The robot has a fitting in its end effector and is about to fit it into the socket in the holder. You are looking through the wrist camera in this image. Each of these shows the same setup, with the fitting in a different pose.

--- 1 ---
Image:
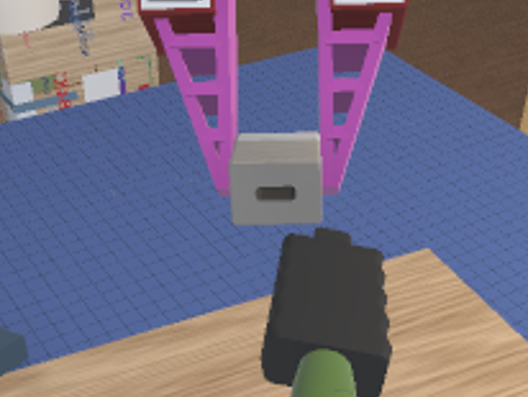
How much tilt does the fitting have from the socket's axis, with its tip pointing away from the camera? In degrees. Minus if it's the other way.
1
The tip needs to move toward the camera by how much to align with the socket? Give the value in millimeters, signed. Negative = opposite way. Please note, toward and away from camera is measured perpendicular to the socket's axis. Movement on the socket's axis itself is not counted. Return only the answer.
5.4
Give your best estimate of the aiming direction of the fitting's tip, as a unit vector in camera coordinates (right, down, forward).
[0.05, -0.48, 0.87]

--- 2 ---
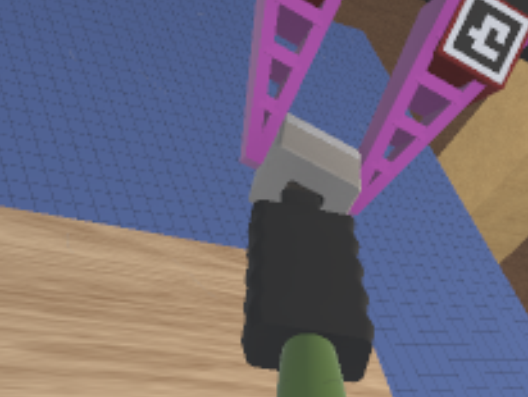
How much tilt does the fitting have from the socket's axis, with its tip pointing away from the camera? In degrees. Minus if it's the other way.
-2
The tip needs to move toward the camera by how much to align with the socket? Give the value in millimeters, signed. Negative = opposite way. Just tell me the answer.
-1.2
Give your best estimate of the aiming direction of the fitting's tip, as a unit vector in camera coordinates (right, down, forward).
[-0.03, -0.57, 0.82]

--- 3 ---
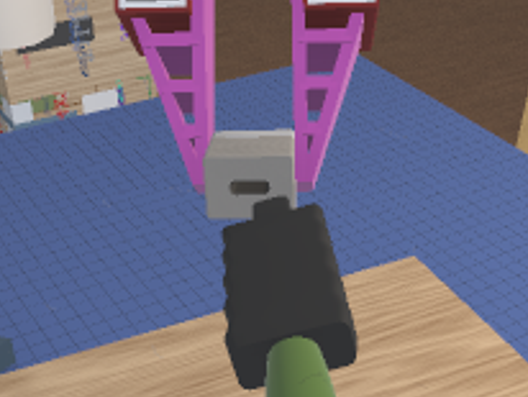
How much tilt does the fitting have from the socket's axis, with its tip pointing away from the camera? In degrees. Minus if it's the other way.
-4
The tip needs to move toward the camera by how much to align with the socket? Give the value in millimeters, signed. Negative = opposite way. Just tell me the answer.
-2.0
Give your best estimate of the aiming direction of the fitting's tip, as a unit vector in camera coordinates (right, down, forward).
[-0.09, -0.55, 0.83]
